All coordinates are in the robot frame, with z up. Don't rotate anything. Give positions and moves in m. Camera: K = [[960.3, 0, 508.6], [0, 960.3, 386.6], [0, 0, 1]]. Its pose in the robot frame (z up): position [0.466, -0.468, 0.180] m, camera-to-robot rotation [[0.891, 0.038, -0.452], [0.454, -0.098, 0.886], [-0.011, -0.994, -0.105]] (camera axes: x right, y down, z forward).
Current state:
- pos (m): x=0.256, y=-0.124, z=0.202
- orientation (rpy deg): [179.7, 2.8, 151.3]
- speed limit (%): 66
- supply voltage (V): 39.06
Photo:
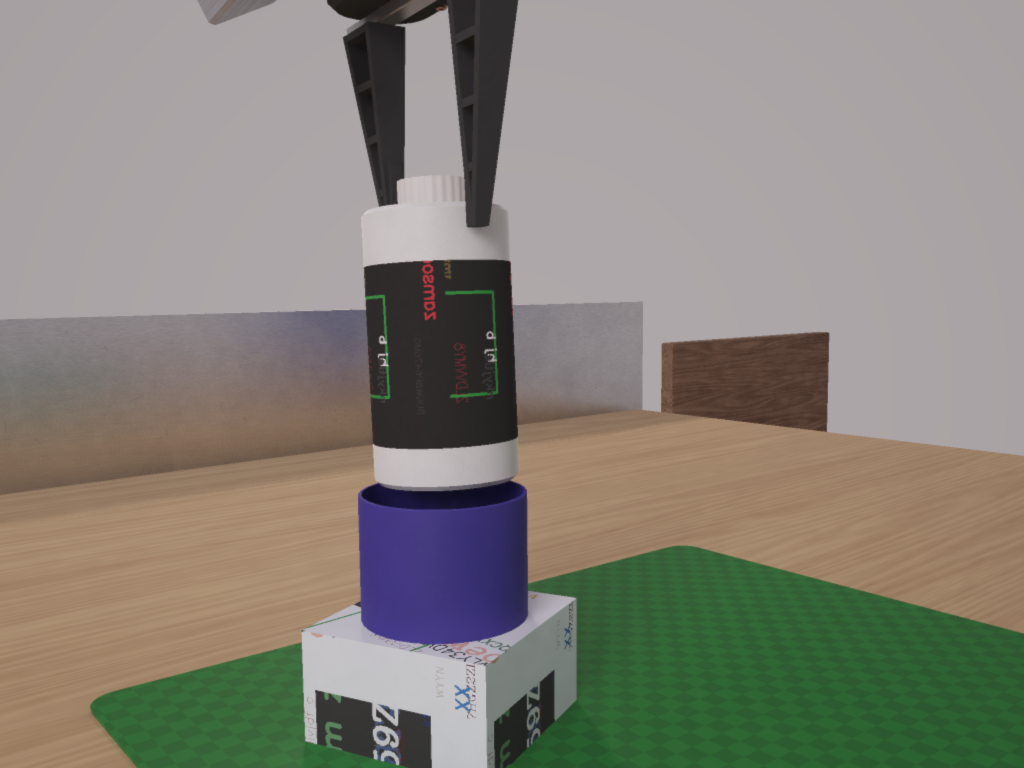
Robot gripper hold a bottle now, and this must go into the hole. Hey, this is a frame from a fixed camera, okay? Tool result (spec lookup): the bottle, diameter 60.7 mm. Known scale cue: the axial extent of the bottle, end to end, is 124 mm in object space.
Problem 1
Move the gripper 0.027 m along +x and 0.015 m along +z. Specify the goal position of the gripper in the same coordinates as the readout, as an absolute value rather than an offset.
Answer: x=0.283, y=-0.124, z=0.217

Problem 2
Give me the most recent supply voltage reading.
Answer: 39.06 V
